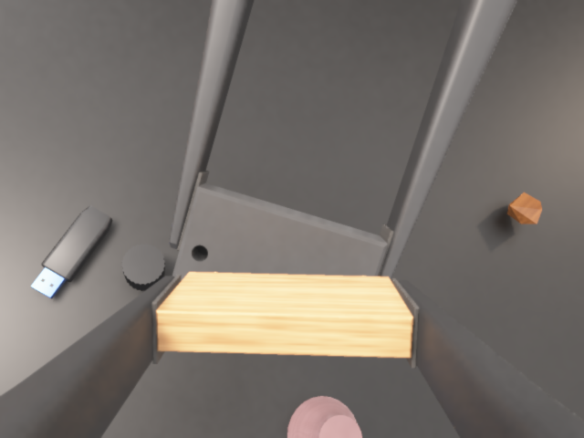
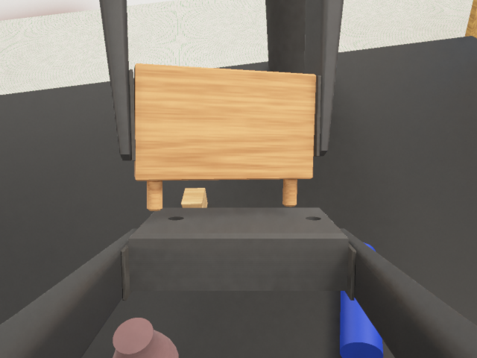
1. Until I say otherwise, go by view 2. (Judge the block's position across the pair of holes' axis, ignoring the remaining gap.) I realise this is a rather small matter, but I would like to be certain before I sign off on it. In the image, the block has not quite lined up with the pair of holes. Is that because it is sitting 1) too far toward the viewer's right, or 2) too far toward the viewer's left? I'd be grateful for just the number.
2
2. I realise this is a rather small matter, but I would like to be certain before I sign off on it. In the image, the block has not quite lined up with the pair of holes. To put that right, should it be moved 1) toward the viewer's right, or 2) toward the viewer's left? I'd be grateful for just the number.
1
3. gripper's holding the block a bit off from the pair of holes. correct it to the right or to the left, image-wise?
to the right
